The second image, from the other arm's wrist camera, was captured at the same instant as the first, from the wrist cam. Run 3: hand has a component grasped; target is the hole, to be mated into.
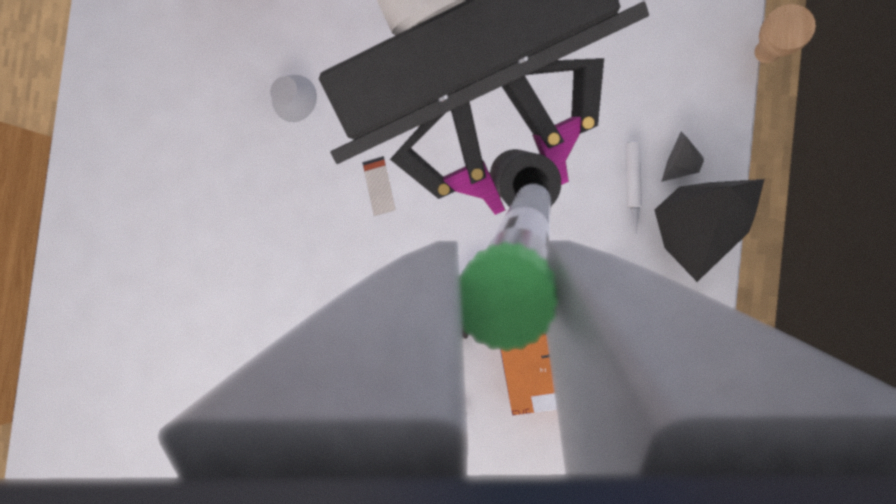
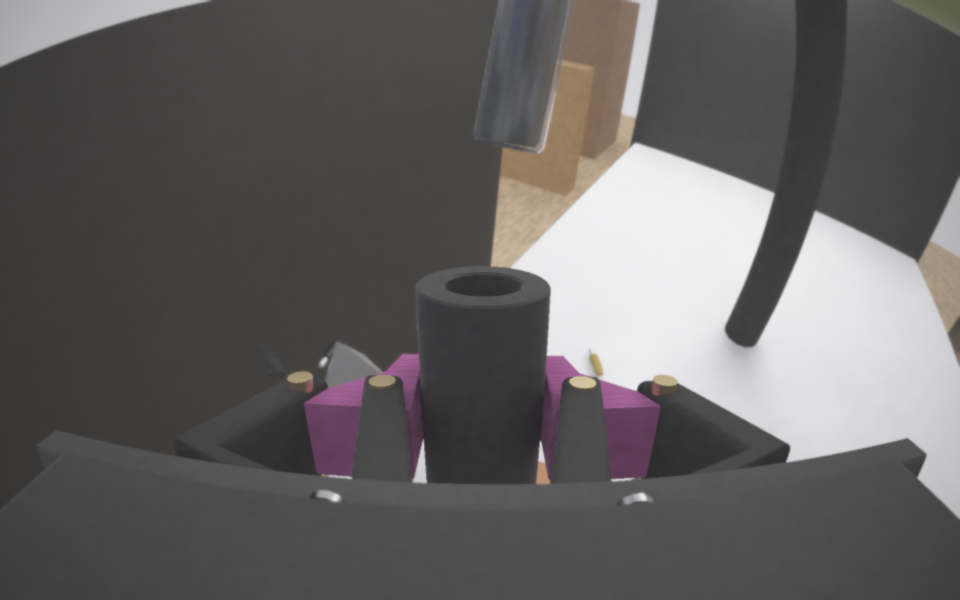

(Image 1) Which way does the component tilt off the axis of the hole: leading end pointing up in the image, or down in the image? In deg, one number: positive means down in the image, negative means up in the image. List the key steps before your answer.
Leading end at (533, 201)
50 mm back along its center line: (525, 229)
If it were straight, that would be at (564, 227)
The difference has a component of 2.7 px down in the image
At about 3.94 px/mm, that's 2.7 / 3.94 = 0.7 mm
Its rear end leans asin(0.7 / 50) = 1° that way, so its leading end points up in the image
Final answer: -1
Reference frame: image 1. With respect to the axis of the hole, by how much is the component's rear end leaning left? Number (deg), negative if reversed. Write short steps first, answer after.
Leading end at (533, 201)
50 mm back along its center line: (525, 229)
If it were straight, that would be at (564, 227)
The difference has a component of 38.8 px left
At about 3.99 px/mm, that's 38.8 / 3.99 = 9.7 mm
Its rear end leans asin(9.7 / 50) = 11° that way, so its leading end points right
Final answer: 11
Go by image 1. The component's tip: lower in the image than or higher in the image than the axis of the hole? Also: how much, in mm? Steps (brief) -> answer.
Leading end at (533, 201), hole at (530, 184)
Gap along the axis ≈ 23.9 mm
Pushed straight in, it lands at (523, 194)
Its miss has a component of 9.4 px down in the image
Scale that way ≈ 2.61 px/mm
Offset = 9.4 / 2.61 = 3.6 mm
Final answer: Lower, 3.6 mm
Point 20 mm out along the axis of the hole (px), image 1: (539, 190)
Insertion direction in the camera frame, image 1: [-0.01, -0.23, 0.97]
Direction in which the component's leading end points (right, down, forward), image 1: [0.19, -0.24, 0.95]
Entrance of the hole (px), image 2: (483, 283)
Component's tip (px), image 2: (507, 145)
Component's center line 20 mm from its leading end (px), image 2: (530, 33)
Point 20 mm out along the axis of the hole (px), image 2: (483, 169)
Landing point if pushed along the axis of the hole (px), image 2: (505, 279)
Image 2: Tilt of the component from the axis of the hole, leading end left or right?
Left
